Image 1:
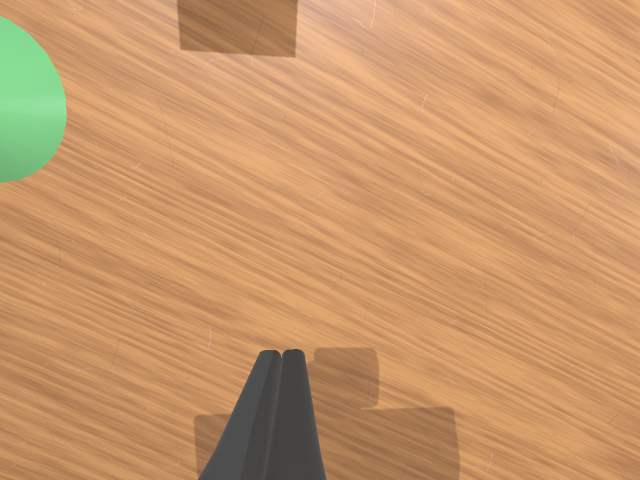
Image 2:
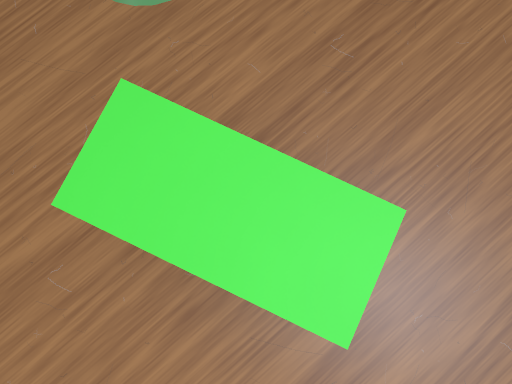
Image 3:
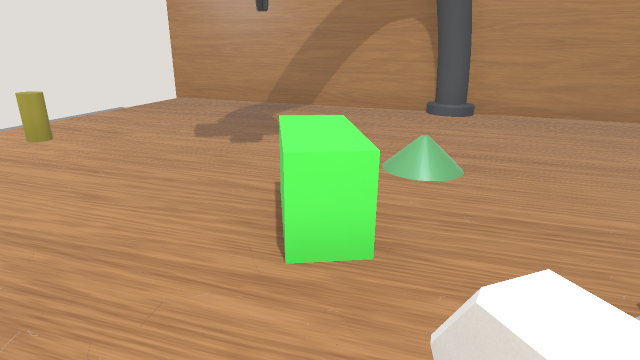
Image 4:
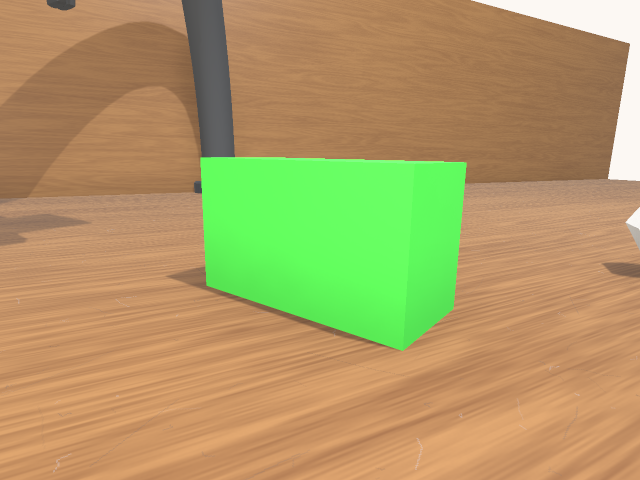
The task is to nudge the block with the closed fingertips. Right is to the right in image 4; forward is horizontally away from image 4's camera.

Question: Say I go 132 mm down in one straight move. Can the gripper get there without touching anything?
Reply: Yes.
